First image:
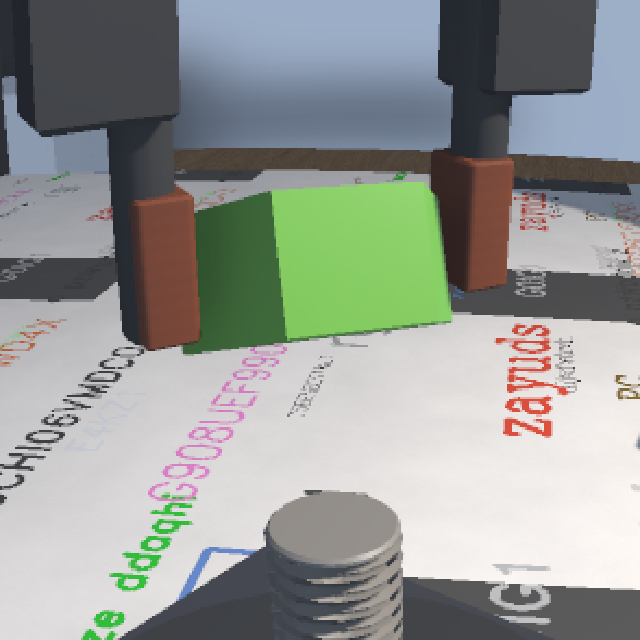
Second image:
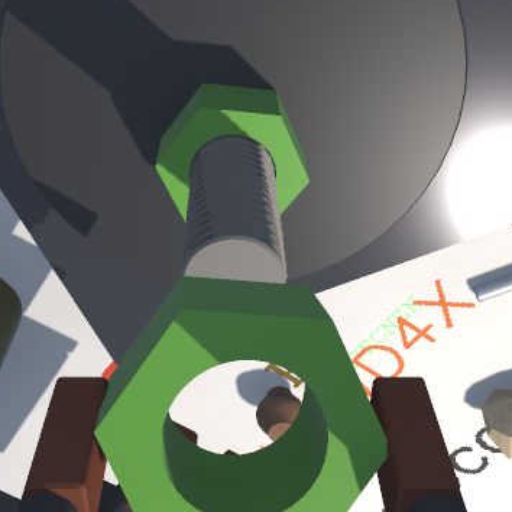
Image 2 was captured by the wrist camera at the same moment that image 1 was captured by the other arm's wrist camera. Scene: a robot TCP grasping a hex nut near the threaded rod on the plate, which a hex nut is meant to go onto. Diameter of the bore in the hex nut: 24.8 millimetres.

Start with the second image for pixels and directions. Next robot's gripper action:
Tilt the hex nut's tail end 4 deg left and 21 deg farther from the camera, pivoting on its leading end. Shift the hex nut 1 mm farther from the camera. Then slide it straight on.
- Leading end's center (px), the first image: [323, 337]
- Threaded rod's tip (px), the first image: [332, 523]
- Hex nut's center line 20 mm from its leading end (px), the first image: [309, 210]
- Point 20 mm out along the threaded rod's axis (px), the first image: [328, 416]
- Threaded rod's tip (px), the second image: [233, 281]
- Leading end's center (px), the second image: [234, 387]
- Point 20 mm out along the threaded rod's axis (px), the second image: [234, 342]
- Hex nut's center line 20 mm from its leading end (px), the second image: [245, 440]
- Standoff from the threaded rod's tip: 33 mm
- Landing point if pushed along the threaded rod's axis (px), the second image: [233, 278]
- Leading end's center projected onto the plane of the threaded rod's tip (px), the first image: [330, 520]
